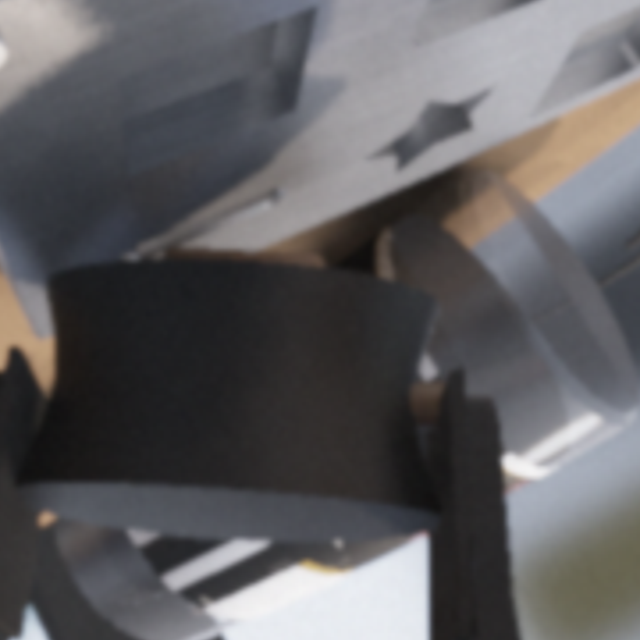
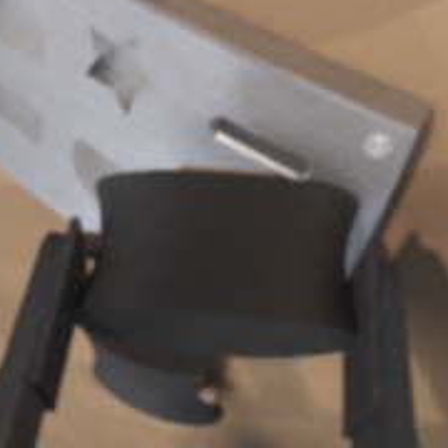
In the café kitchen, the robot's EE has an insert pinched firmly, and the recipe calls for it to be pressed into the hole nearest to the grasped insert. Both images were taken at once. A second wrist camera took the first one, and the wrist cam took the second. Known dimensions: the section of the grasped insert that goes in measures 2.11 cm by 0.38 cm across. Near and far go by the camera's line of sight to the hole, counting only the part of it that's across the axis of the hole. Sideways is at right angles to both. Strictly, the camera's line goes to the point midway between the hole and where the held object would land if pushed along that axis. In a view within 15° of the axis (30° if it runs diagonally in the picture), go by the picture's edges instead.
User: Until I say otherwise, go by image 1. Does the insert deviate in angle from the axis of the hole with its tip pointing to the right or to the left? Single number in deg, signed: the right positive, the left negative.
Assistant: 27

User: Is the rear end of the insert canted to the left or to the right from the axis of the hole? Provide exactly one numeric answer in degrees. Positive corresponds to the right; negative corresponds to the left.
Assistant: -27

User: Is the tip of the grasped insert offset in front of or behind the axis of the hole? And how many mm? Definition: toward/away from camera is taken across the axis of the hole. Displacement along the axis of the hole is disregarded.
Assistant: In front, 2.8 mm

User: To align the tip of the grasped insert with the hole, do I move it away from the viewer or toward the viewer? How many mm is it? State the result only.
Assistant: Away, 2.8 mm

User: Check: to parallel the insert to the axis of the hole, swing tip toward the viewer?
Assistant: Yes

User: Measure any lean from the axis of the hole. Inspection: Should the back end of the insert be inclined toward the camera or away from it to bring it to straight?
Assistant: The back end should be inclined 18° away from the camera.

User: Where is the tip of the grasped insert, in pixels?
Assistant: (243, 257)

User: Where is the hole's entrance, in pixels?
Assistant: (208, 225)

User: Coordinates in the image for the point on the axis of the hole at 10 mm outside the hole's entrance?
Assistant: (240, 289)

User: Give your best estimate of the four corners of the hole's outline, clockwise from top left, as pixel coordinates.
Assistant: (133, 249), (281, 188), (278, 202), (134, 262)

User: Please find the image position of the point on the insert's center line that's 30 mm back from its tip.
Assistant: (225, 480)

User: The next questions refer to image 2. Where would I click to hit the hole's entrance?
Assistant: (259, 148)

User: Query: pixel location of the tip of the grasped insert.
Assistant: (230, 174)

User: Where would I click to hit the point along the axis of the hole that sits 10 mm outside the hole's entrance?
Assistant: (232, 175)

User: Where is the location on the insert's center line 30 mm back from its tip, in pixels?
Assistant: (217, 313)

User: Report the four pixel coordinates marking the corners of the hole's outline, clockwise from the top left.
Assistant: (215, 115), (309, 164), (303, 180), (211, 132)

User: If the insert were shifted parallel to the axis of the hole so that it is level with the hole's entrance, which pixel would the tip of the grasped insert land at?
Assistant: (248, 155)

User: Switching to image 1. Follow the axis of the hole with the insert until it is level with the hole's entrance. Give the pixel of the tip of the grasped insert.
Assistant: (220, 211)
